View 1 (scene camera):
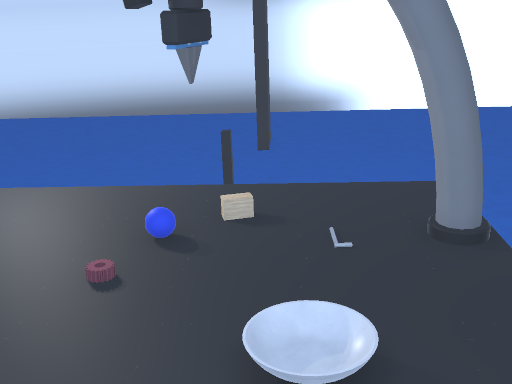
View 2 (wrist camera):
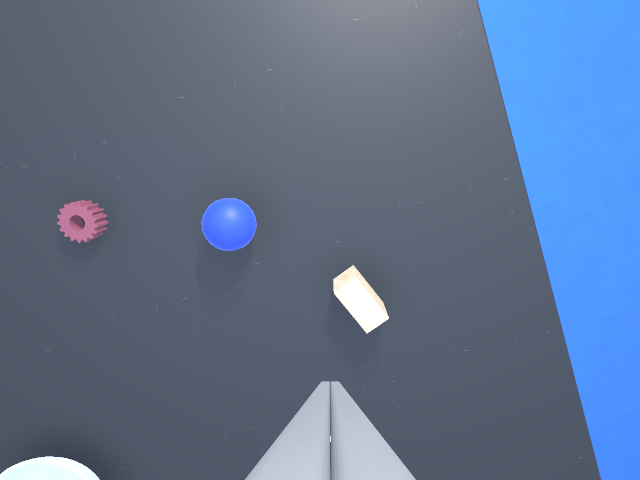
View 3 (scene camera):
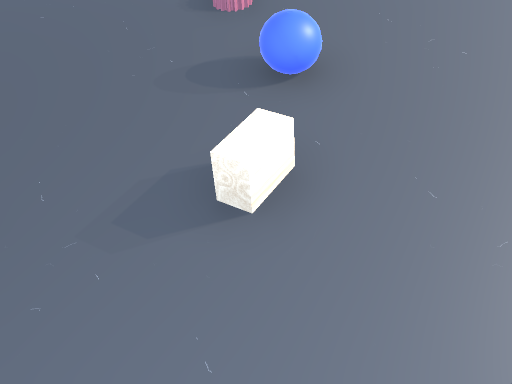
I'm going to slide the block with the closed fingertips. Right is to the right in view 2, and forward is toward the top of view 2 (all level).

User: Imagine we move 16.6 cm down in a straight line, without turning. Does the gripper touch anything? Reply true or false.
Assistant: false
